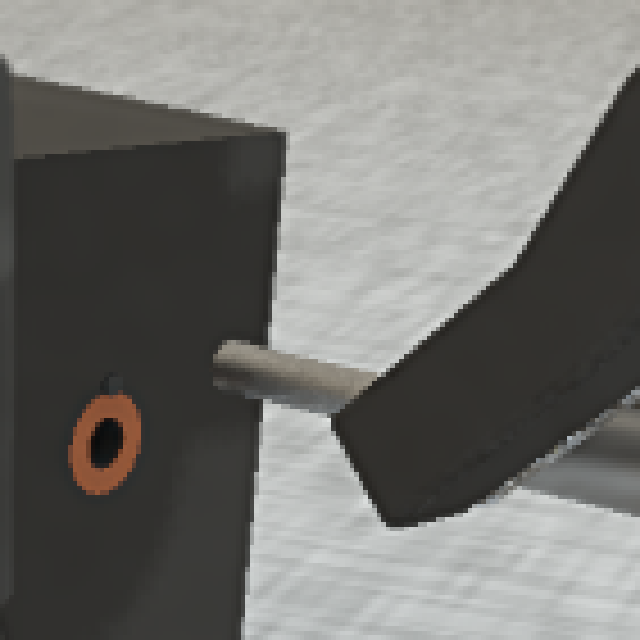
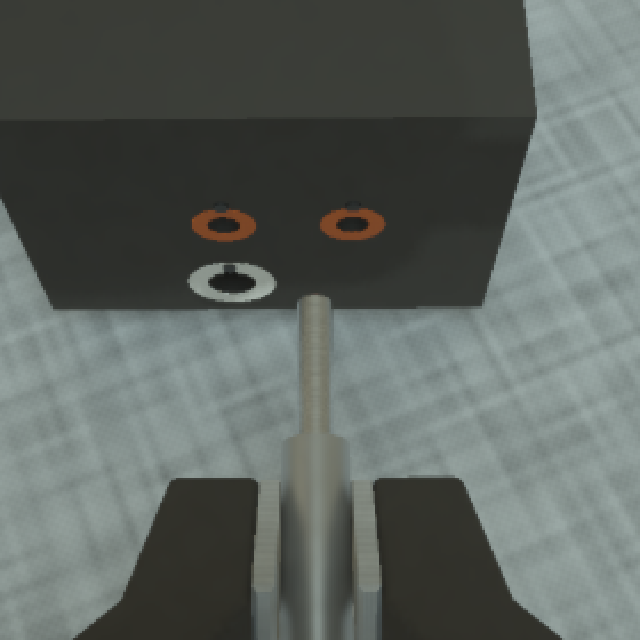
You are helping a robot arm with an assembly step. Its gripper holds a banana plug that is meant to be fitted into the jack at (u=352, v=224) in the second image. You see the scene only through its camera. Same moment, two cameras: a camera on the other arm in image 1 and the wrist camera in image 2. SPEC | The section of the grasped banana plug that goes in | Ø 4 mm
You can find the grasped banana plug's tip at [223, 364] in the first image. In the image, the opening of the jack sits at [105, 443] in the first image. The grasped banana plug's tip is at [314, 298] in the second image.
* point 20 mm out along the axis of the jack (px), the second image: [355, 366]
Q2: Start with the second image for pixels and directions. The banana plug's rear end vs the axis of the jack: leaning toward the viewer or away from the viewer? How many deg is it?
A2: toward, 1°
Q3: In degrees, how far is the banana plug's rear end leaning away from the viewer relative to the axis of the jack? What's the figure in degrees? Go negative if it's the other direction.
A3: -1
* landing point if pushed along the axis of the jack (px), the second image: [314, 182]
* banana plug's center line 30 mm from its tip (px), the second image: [316, 554]
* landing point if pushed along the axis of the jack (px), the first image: [73, 323]
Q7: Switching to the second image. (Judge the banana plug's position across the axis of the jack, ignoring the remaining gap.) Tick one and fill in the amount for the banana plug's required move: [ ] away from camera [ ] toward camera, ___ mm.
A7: Away from camera, 11 mm
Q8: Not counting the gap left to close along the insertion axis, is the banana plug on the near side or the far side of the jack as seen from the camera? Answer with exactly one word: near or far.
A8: near
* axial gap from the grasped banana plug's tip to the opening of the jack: 16 mm
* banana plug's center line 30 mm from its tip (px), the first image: [543, 440]
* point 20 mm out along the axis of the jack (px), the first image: [294, 499]
